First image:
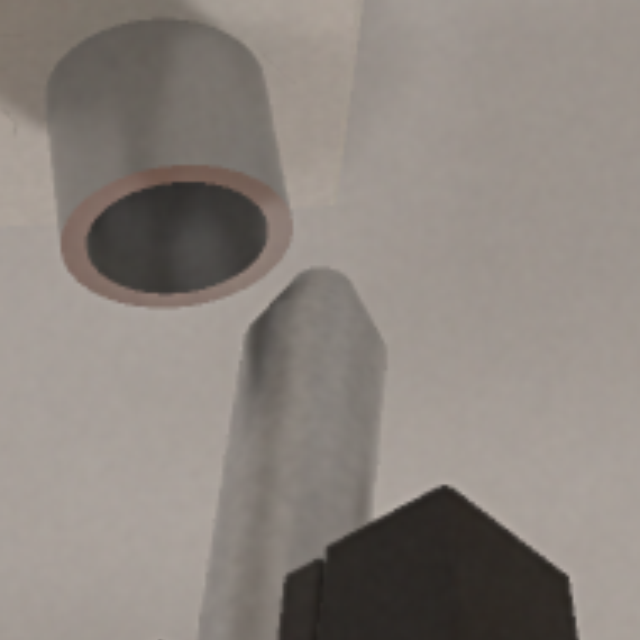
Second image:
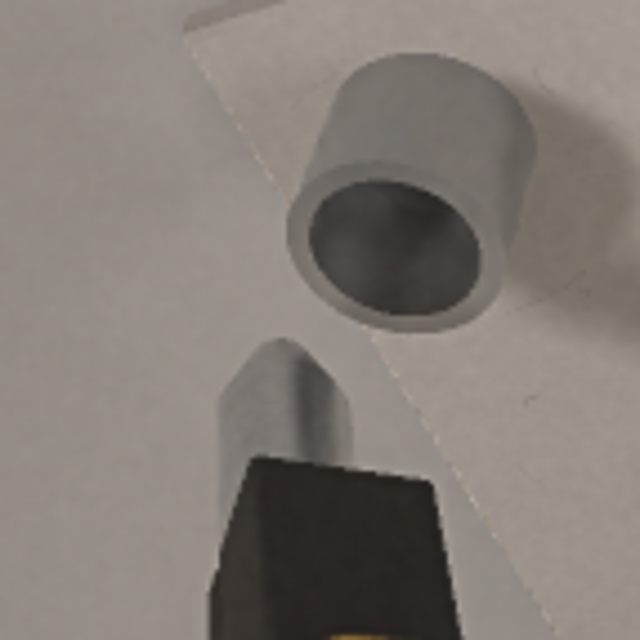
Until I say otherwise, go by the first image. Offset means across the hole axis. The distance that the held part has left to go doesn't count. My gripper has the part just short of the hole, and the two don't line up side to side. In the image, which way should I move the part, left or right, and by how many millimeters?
Left, 7.6 mm
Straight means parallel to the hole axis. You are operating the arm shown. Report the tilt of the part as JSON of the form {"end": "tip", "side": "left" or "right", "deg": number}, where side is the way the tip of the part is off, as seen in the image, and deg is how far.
{"end": "tip", "side": "right", "deg": 14}
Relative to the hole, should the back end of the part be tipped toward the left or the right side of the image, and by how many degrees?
Toward the right side, 14 degrees
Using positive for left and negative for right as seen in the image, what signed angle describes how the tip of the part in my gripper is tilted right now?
-14°
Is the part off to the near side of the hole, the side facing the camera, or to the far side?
near
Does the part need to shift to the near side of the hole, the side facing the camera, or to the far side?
far
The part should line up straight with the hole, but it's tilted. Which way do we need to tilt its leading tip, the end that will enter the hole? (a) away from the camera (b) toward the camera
b
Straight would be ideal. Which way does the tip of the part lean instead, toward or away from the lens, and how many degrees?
Away from the lens, 8°
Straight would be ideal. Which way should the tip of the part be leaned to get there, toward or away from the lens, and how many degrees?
Toward the lens, 8°
